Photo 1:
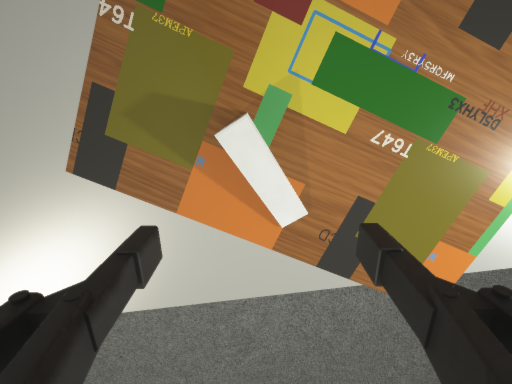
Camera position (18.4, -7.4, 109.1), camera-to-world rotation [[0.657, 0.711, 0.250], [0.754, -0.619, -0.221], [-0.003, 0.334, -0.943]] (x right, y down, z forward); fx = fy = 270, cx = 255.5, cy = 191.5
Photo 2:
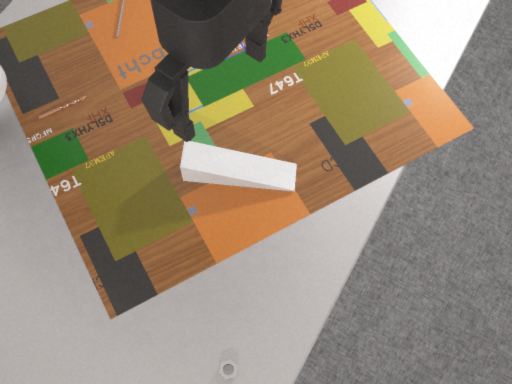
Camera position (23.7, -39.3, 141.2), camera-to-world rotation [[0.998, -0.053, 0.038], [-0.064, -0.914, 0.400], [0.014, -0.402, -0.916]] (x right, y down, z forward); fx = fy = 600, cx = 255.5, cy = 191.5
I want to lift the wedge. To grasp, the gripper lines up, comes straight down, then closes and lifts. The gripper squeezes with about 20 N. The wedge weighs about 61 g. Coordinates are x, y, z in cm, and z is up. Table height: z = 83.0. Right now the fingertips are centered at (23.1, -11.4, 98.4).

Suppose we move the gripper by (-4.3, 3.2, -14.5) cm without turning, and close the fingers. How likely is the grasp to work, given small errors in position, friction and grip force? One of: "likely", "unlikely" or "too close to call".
unlikely

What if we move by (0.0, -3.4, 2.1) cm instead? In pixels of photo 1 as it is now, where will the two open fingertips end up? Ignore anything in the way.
(86, 317) and (303, 315)

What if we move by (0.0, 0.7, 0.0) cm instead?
(172, 233) and (371, 231)

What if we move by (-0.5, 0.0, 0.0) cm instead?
(152, 234) and (350, 232)

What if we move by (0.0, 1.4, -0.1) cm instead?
(183, 222) and (383, 220)

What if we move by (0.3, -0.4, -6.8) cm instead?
(193, 198) and (320, 197)

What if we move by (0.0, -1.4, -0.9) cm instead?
(147, 249) and (327, 247)

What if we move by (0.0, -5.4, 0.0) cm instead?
(87, 305) and (265, 303)

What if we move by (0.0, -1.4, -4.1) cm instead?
(167, 221) and (313, 219)
